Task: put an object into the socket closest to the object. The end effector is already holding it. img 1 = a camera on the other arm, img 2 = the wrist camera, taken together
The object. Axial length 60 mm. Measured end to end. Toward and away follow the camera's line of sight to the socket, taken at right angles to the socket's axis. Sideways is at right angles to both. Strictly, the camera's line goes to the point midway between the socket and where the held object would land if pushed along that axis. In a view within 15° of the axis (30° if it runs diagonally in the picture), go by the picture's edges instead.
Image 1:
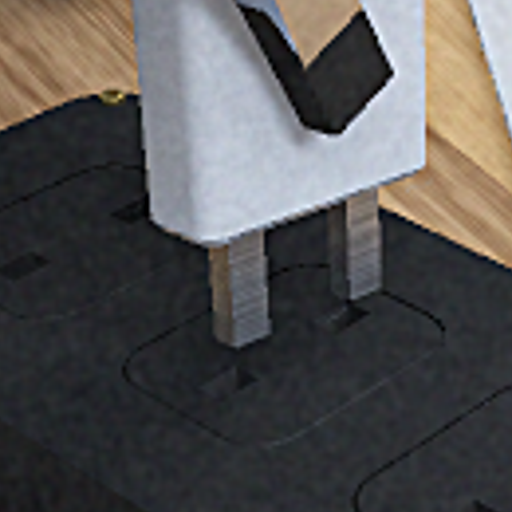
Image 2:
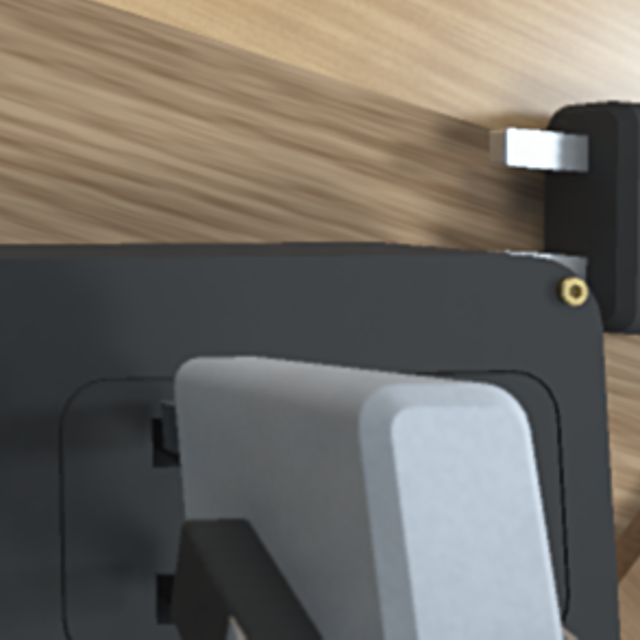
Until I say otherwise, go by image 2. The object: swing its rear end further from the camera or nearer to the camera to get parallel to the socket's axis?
Further
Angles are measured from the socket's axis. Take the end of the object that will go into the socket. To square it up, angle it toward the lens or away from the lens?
Toward the lens
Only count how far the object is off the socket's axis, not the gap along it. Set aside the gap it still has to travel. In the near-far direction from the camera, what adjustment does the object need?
Move it farther from the camera.
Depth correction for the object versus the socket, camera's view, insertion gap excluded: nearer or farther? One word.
farther
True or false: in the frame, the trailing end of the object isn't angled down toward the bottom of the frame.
True
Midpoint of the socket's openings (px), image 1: (286, 349)
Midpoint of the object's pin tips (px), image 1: (301, 316)
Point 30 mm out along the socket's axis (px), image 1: (267, 164)
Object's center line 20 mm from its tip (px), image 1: (294, 183)
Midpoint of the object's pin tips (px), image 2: (182, 506)
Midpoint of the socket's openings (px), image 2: (169, 520)
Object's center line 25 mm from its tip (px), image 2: (268, 553)
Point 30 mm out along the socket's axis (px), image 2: (297, 618)
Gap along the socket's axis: 4.1 mm
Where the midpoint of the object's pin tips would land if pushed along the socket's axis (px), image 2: (168, 496)
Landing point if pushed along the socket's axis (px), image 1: (303, 339)
